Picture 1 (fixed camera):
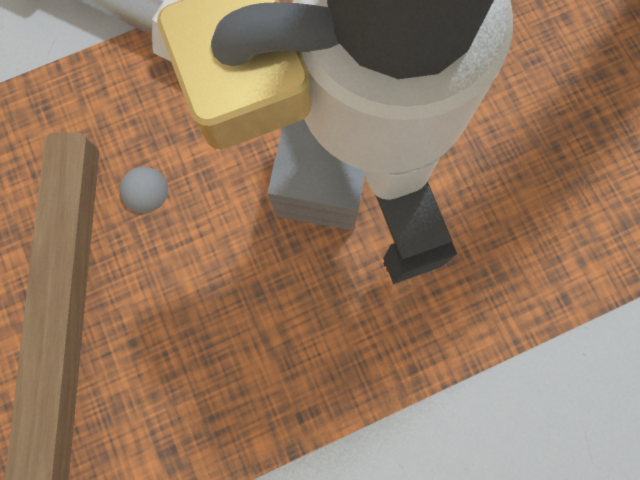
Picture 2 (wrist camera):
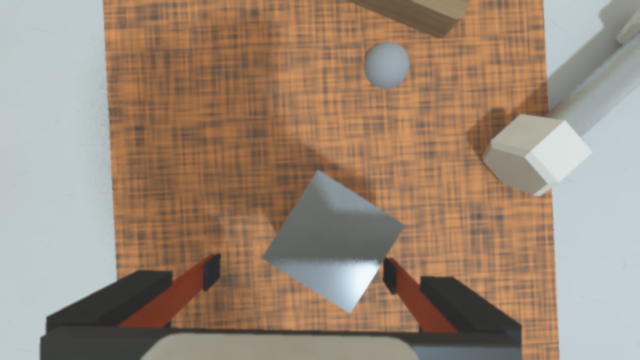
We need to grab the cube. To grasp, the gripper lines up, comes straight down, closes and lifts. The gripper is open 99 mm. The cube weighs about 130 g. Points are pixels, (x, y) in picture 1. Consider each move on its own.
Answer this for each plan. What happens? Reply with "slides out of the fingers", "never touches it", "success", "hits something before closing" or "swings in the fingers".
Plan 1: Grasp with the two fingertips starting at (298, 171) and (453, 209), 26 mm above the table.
hits something before closing
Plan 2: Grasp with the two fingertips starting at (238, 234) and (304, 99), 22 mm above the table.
slides out of the fingers
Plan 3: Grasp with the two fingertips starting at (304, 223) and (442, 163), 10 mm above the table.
hits something before closing
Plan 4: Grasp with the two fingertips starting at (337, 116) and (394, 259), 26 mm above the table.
slides out of the fingers
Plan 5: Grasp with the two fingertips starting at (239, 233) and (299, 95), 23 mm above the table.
slides out of the fingers
